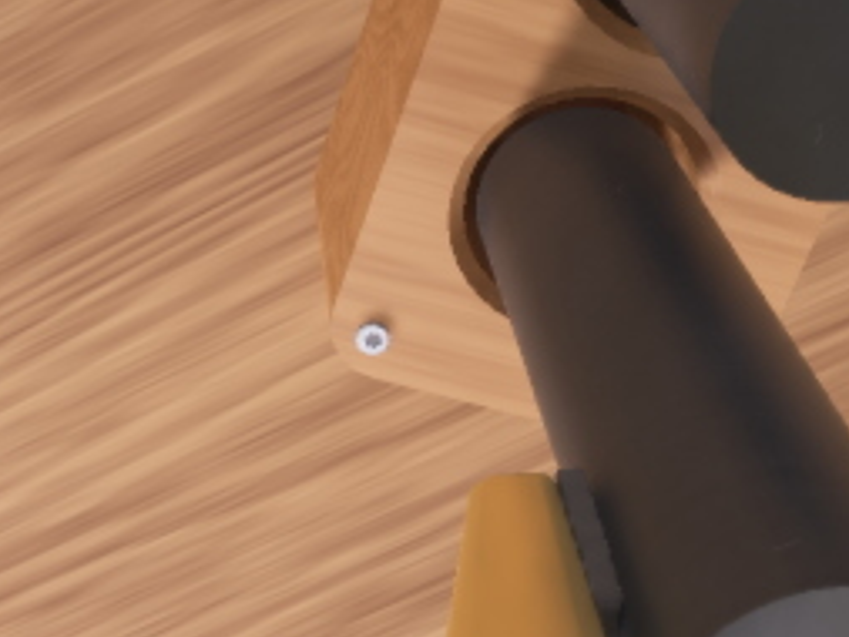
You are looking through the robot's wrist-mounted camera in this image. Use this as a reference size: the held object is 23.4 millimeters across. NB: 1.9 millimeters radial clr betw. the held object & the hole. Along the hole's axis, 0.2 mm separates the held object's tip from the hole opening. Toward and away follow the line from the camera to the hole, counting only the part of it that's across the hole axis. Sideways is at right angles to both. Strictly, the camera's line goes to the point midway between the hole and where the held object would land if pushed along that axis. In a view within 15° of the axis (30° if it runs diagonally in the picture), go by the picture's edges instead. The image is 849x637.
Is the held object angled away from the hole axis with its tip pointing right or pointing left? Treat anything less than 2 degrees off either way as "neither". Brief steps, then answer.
Tip at (579, 202)
50 mm back along its center line: (691, 438)
If it were straight, that would be at (690, 439)
The difference has a component of 1.2 px right
At about 11.75 px/mm, that's 1.2 / 11.75 = 0.1 mm
Its tail end leans asin(0.1 / 50) = 0° that way
=> neither

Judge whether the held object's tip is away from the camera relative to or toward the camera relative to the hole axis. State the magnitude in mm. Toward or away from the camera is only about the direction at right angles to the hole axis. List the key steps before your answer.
Tip at (579, 202), hole at (584, 214)
Gap along the axis ≈ 0.2 mm
Pushed straight in, it lands at (578, 202)
Its miss has a component of 13.3 px toward the camera
Scale that way ≈ 7.86 px/mm
Offset = 13.3 / 7.86 = 1.7 mm
=> toward, 1.7 mm
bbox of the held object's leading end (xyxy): [476, 107, 682, 293]
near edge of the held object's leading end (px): (538, 117)
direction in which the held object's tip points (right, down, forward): [0.00, -0.38, 0.92]
